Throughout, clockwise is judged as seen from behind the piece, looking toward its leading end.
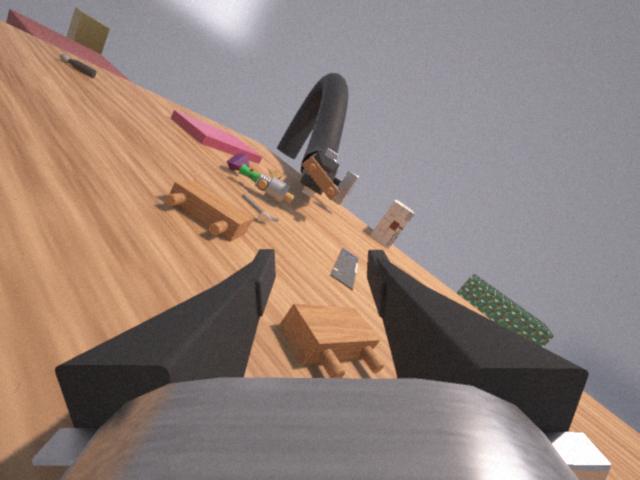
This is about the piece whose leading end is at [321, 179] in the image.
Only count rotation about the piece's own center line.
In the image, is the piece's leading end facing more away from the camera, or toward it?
toward
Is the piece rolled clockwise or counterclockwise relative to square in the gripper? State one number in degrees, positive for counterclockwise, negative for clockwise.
+19
